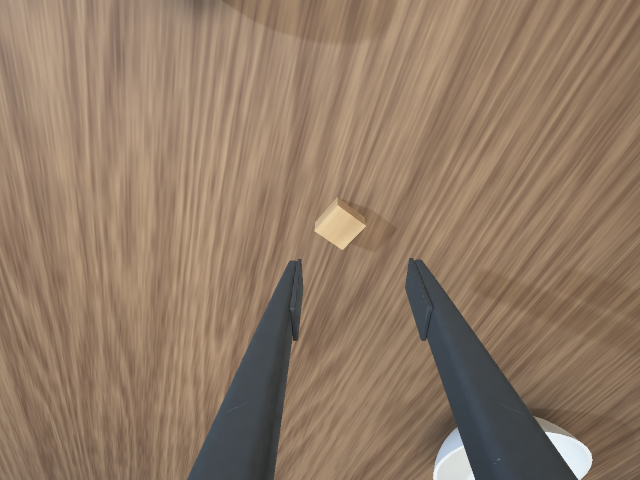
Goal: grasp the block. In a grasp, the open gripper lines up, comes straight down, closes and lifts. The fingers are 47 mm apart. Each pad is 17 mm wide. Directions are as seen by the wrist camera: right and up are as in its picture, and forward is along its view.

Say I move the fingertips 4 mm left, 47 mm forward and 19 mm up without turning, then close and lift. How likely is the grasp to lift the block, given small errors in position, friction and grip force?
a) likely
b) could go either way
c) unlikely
a

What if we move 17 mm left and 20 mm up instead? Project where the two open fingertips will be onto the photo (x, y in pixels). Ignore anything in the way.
[265, 230] and [369, 229]

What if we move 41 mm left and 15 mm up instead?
[211, 240] and [314, 239]

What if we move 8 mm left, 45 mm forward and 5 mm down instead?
[292, 274] and [372, 273]

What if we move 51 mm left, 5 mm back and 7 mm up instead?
[187, 260] and [293, 259]

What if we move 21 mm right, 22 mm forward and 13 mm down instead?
[345, 293] and [435, 293]

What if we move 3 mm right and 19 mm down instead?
[308, 315] and [412, 315]

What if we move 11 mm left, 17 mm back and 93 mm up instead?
[273, 47] and [390, 44]

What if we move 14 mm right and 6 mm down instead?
[334, 288] and [438, 287]
